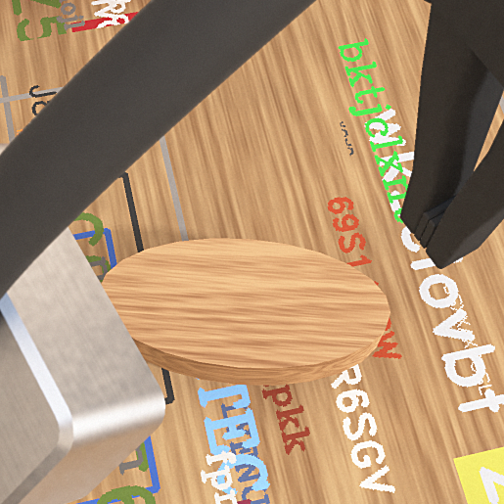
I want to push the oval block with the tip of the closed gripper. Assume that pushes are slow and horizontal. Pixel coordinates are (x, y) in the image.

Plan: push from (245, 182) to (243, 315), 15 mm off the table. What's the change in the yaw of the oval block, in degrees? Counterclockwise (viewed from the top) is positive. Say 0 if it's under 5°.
0
